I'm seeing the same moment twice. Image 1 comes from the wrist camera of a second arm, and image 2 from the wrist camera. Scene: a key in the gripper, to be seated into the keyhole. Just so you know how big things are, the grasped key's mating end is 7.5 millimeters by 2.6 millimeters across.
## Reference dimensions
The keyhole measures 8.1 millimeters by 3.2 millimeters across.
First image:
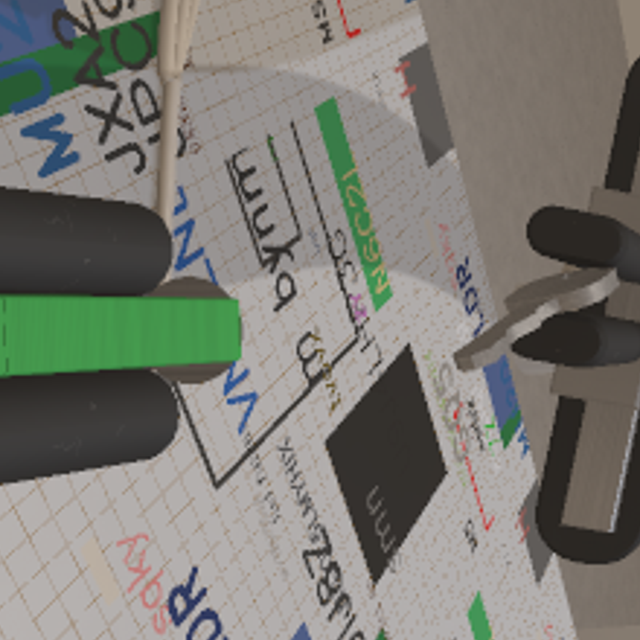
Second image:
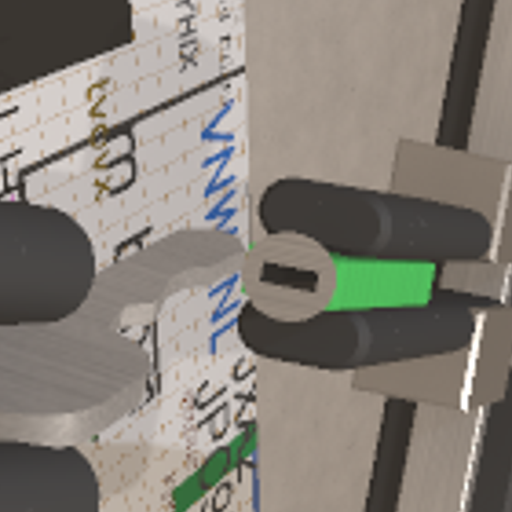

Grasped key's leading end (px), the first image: [466, 364]
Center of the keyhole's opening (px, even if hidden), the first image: [189, 330]
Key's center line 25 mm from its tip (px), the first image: [528, 317]
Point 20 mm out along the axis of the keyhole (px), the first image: [292, 328]
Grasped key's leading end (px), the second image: [226, 242]
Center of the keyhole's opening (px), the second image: [289, 277]
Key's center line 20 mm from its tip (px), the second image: [134, 294]
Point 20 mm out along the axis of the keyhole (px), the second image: [228, 277]
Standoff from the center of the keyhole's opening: 48.3 mm
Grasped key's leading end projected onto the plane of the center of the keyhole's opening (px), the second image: [374, 249]
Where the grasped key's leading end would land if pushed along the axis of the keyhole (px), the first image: [278, 382]
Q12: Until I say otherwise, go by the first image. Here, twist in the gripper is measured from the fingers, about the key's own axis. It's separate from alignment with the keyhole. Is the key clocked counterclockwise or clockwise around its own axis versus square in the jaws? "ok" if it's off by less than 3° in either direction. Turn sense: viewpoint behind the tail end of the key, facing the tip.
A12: Clockwise
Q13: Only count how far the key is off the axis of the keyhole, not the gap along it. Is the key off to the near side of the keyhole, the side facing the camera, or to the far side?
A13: near
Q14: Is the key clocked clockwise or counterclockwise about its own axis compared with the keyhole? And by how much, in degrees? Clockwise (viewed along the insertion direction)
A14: 9.4° clockwise
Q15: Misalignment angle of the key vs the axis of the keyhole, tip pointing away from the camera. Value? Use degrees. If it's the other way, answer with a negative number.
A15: 1.4
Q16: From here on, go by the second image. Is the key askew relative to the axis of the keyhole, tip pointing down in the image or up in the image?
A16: Up
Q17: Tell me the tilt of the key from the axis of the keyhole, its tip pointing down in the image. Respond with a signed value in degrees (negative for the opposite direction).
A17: -17.6
